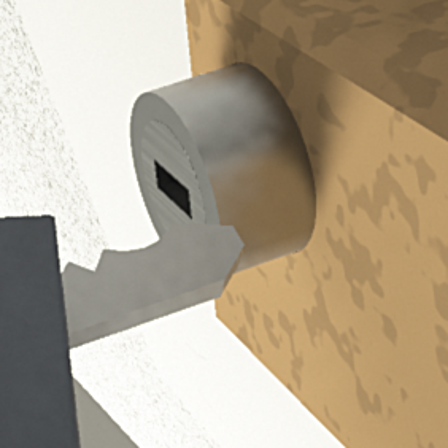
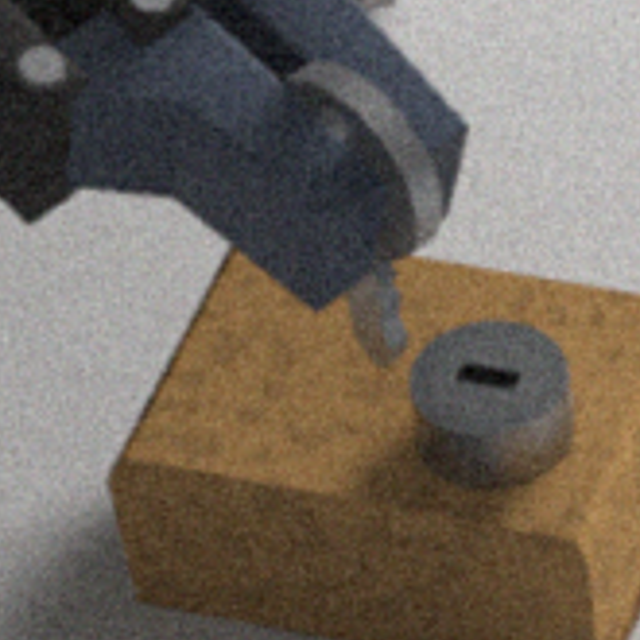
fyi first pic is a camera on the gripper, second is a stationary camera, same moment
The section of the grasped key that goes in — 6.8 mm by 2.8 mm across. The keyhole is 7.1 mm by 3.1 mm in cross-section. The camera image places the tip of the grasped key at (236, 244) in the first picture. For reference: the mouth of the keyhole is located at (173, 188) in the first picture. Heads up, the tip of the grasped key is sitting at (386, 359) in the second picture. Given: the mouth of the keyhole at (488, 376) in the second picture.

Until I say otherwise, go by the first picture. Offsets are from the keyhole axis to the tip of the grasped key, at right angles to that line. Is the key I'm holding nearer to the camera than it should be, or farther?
It's nearer than it should be.
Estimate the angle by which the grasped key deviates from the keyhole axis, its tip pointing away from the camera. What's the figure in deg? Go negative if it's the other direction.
0
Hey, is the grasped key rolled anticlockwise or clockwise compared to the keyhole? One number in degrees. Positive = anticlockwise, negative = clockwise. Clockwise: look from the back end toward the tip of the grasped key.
-27
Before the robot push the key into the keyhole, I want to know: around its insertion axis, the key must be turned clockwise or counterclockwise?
Counterclockwise
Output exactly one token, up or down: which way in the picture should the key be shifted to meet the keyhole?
up
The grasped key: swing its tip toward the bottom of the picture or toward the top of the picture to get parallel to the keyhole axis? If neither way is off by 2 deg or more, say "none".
none
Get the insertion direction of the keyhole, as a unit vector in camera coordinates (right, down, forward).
[0.93, -0.31, 0.20]
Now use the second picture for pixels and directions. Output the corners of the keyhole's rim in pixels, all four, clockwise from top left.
(462, 361), (522, 372), (514, 391), (454, 380)
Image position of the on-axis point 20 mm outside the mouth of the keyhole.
(472, 246)
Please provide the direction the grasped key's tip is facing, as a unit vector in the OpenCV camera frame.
[0.03, 0.67, 0.74]
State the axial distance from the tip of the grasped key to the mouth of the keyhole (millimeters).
0.1 mm
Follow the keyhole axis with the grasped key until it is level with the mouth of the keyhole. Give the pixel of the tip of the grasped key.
(386, 360)
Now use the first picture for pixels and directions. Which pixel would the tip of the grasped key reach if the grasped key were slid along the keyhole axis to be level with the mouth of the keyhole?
(237, 244)
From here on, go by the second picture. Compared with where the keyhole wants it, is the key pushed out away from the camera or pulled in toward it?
Pushed out
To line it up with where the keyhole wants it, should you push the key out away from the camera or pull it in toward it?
Pull in
